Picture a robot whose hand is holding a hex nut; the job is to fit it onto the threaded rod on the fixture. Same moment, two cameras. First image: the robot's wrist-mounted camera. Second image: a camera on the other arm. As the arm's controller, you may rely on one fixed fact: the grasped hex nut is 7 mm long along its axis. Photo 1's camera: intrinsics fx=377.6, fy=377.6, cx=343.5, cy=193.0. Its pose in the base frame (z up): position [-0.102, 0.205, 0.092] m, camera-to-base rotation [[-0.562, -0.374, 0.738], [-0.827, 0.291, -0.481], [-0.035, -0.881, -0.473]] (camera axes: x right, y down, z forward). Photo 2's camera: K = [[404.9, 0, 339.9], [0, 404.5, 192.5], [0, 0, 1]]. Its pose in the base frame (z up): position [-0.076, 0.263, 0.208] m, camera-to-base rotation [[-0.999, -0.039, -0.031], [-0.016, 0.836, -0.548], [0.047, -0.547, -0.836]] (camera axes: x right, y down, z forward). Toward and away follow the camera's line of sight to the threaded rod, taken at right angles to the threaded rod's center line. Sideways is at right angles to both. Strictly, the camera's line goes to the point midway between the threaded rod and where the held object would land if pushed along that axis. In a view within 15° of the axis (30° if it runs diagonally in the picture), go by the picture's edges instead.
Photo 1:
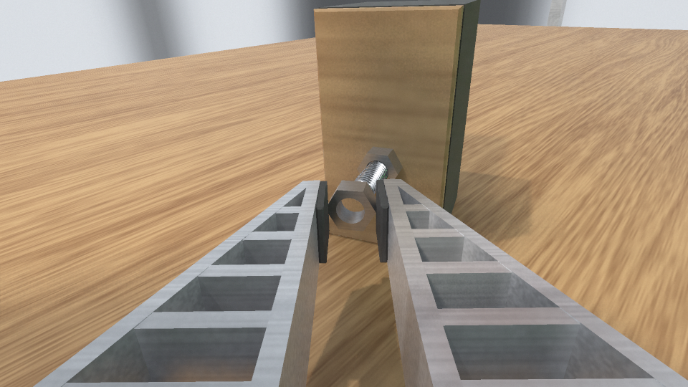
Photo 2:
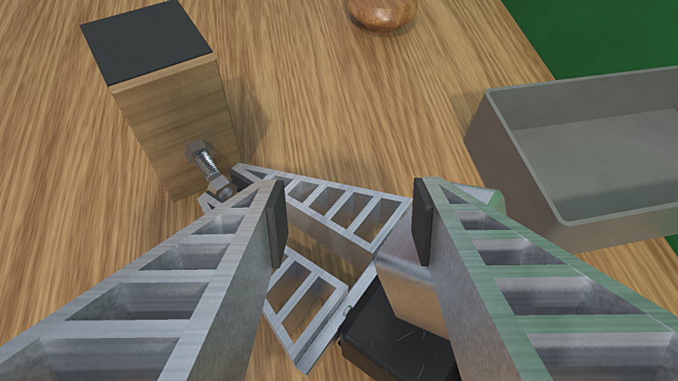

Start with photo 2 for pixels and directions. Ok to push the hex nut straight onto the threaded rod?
Not yet. Tilt the hex nut's rear end 11° left, pivoting on its leading end. Then slide it straight on.
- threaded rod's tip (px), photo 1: [360, 192]
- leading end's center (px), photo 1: [354, 199]
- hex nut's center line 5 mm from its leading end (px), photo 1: [351, 208]
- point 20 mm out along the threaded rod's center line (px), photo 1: [334, 225]
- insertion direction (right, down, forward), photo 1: [0.39, -0.45, 0.81]
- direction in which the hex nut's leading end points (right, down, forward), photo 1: [0.21, -0.45, 0.87]
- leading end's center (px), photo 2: [218, 185]
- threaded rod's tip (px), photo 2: [214, 178]
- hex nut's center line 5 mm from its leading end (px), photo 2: [223, 191]
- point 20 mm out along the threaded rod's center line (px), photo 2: [230, 207]
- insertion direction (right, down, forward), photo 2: [-0.53, -0.72, 0.44]
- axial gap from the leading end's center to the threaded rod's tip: 5.2 mm
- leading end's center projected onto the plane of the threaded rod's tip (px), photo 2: [214, 178]
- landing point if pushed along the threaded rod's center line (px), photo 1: [360, 192]
